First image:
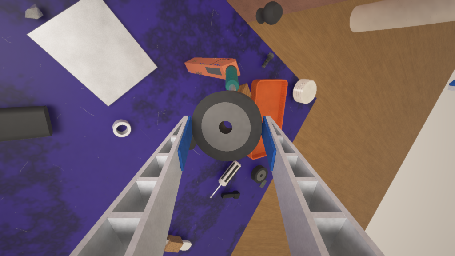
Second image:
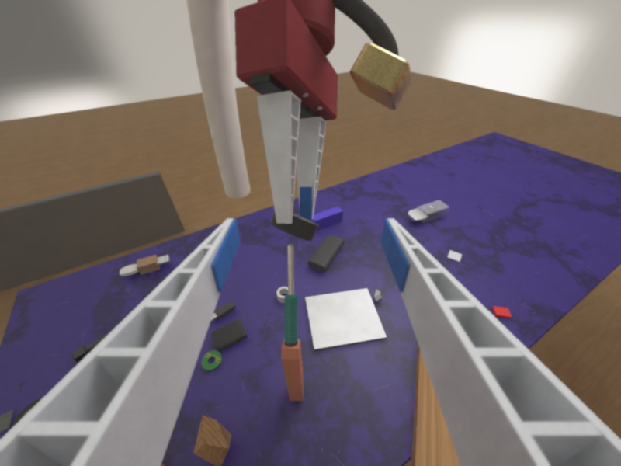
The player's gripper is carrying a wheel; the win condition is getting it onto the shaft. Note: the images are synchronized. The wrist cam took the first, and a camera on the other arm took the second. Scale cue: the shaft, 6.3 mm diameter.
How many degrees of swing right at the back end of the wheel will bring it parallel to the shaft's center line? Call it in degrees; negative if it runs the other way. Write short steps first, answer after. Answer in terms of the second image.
Leading end at (291, 231)
10 mm back along its center line: (295, 222)
If it were straight, that would be at (291, 221)
The difference has a component of 4.2 px right
At about 1.06 px/mm, that's 4.2 / 1.06 = 4.0 mm
Its back end leans asin(4.0 / 10) = 24° that way, so its leading end points left
=> -24
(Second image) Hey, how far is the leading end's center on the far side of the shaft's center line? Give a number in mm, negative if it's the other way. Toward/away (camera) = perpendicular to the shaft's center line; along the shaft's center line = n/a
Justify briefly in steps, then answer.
The second image: leading end at (291, 231), shaft at (291, 244)
The first image: leading end at (229, 122), shaft at (233, 112)
Let g be the gap along the axis, d the offset away from the second image's camera, and s the offset to the right in the second image
s ≈ 0.1 mm
In the second image it looks 12.3 mm out along the axis: 0.98 g + 0.18 d = 12.3
In the first image it looks -3.1 mm across the axis (right is positive): -0.93 d - 0.37 s = -3.1
Solving: g = 11.9 mm, d = 3.3 mm
=> +3.3
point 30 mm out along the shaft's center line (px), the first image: (235, 136)
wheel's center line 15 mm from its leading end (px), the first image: (225, 127)
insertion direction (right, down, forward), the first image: [0.00, -0.54, 0.84]
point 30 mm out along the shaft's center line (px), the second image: (291, 212)
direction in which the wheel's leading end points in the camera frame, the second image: [-0.40, 0.91, 0.09]
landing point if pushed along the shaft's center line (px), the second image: (291, 244)
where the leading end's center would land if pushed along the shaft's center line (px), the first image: (229, 114)
